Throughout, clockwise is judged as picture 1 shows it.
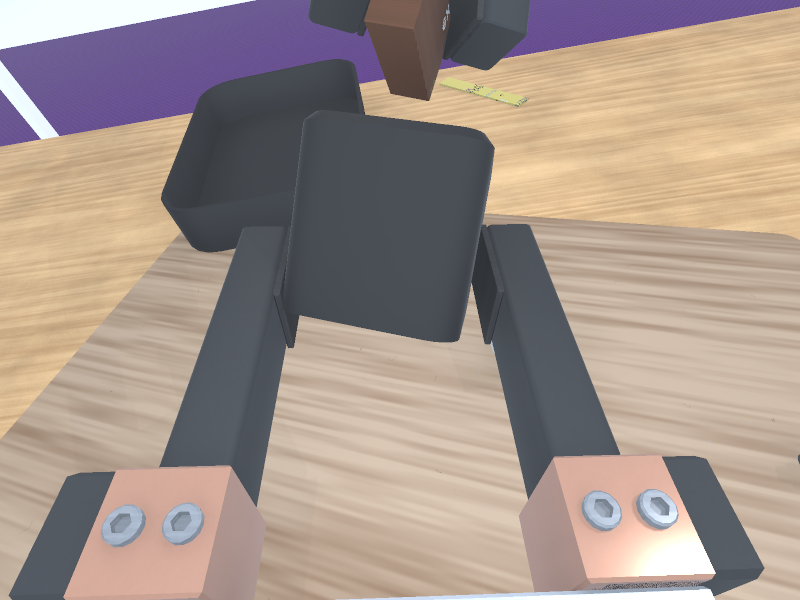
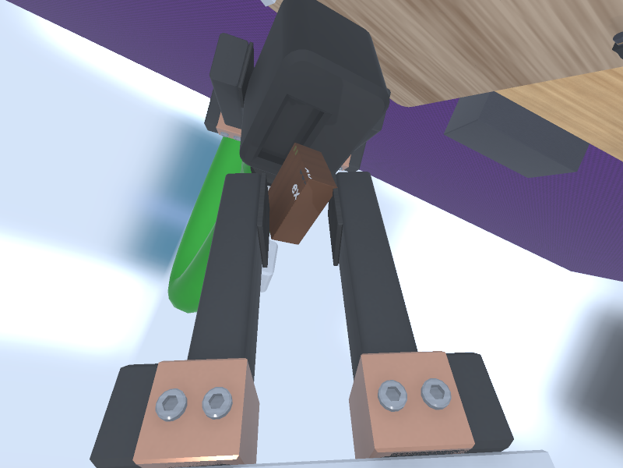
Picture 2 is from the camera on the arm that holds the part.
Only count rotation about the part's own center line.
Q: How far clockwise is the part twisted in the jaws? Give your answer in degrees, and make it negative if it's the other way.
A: -29.1

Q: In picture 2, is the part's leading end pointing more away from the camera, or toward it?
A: Away
